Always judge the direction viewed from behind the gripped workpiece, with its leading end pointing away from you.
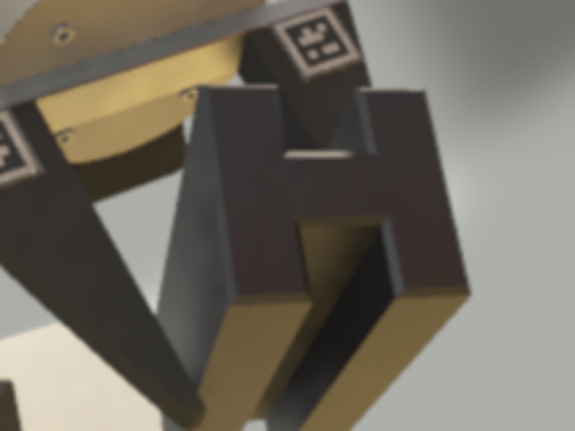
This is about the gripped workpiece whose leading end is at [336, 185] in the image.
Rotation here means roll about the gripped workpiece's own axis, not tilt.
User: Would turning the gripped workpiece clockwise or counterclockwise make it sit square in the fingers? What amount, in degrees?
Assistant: Clockwise, 22°
